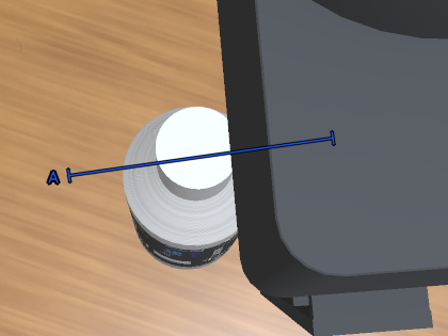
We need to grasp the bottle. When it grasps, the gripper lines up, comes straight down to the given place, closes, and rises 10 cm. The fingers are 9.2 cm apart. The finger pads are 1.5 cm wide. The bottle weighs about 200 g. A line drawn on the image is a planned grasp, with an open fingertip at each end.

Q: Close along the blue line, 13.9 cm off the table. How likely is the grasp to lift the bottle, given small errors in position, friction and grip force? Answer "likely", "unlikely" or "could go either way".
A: likely
